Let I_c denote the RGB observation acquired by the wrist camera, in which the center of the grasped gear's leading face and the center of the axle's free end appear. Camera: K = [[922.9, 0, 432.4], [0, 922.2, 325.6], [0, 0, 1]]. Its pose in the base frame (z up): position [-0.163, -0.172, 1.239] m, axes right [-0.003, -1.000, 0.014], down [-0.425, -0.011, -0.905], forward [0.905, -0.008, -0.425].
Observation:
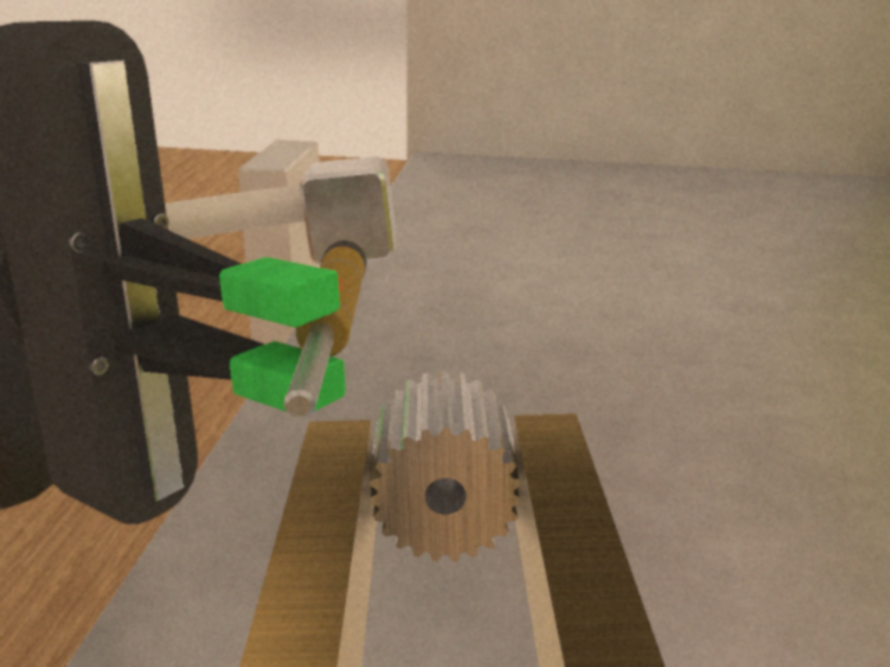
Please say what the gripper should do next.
Move the grasped gear 28 mm left and 1 mm towards the camera. Then push it straight on.

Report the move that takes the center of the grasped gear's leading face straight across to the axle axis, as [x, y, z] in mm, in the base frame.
[0.4, 27.7, 4.7]

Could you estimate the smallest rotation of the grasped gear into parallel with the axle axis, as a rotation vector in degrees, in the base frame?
[0, 0, 0]

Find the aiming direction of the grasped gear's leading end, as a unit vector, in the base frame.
[1.00, 0.00, -0.10]

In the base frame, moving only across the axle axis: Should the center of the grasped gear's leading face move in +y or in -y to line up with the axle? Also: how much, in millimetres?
+y, 28 mm
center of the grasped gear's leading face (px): [443, 433]
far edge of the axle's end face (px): [298, 416]
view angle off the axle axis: 26°
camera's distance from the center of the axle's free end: 17.9 cm
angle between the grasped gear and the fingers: 0°
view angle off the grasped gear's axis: 26°
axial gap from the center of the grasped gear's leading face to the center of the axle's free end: 2 mm
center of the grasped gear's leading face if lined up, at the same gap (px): [298, 409]
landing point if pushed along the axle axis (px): [443, 429]
